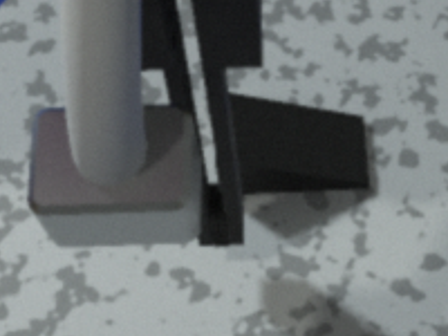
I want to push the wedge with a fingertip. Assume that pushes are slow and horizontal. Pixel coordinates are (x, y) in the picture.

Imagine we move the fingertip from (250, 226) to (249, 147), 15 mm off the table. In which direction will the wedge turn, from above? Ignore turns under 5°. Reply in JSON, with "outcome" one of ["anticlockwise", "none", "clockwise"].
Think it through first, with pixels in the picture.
In the picture, it goes mostly up.
The center of mass is at (274, 146). Projected to the push's height, it's at (273, 133).
The push's line passes left of the center of mass.
Pushing up, left of the center of mass, turns it clockwise.
Answer: {"outcome": "clockwise"}
